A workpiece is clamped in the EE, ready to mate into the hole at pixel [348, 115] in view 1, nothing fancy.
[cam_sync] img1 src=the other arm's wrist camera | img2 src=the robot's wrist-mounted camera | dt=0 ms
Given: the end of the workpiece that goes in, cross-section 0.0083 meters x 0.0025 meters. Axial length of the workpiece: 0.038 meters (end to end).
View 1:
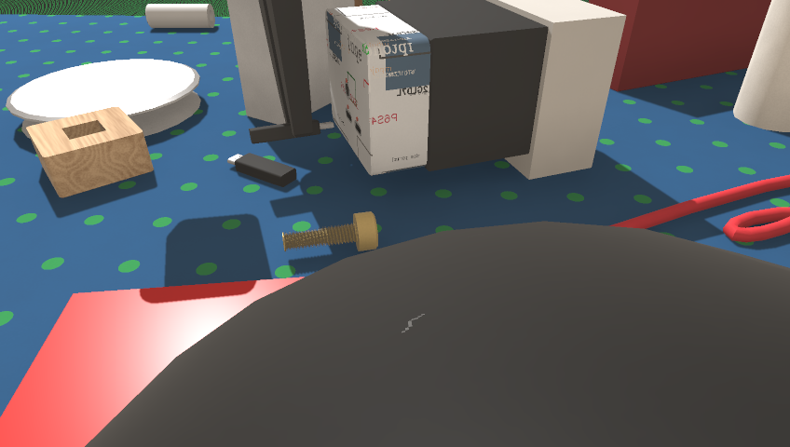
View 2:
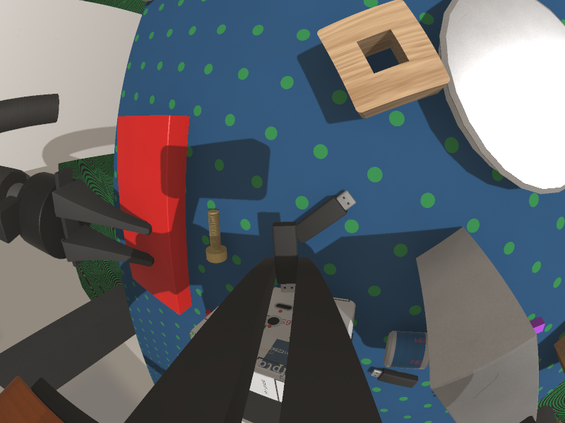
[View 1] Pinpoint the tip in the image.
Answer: (332, 124)
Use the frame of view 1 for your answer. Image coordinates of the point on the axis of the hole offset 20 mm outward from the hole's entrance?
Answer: (307, 121)
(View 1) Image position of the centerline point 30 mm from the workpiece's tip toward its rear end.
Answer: (268, 133)
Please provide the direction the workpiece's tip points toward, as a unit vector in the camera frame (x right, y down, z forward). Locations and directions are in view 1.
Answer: [0.94, -0.19, 0.28]
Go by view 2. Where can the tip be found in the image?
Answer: (288, 291)
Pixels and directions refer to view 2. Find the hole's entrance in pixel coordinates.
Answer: (283, 306)
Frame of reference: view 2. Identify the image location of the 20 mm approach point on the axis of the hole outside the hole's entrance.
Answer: (281, 275)
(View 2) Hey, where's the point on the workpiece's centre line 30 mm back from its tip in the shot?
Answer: (285, 240)
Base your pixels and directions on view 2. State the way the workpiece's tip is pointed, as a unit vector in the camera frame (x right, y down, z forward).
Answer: [0.07, 0.96, 0.26]
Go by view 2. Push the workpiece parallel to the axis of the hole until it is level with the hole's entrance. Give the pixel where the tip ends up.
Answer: (289, 302)
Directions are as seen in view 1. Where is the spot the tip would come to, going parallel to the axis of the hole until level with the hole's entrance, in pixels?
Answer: (348, 122)
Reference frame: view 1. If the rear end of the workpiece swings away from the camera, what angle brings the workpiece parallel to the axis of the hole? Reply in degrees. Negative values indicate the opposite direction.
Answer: 0.0
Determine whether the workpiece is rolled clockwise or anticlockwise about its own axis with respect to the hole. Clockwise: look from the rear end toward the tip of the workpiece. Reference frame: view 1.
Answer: Anticlockwise
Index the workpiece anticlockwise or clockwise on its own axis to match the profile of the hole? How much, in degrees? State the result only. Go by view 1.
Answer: Clockwise, 18.8 degrees
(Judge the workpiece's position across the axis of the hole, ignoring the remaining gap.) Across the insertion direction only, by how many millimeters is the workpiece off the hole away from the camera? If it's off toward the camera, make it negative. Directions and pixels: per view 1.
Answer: +3.2 mm
